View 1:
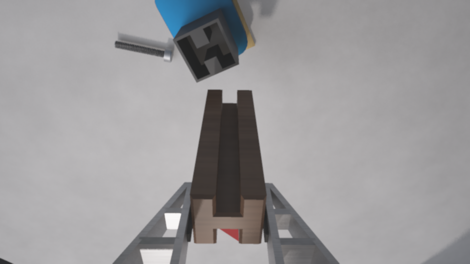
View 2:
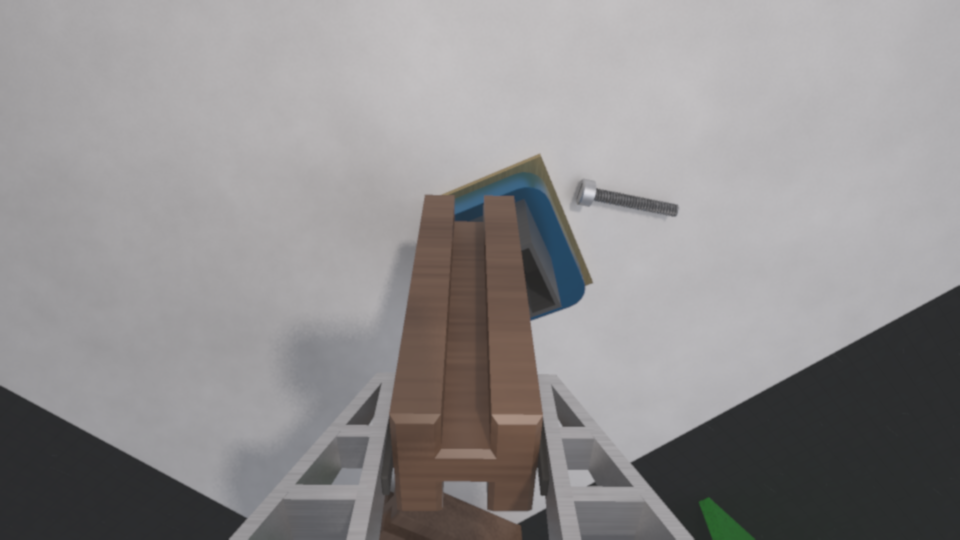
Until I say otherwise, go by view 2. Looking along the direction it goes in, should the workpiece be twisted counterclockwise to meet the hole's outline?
Yes.
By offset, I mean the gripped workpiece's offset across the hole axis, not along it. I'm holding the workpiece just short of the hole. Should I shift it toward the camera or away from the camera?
I should shift it away from the camera.
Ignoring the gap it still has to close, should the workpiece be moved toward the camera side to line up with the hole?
No
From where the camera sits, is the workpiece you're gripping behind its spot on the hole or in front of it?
In front
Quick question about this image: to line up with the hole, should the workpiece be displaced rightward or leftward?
It should be displaced rightward.
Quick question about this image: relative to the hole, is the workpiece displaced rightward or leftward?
It's displaced leftward.
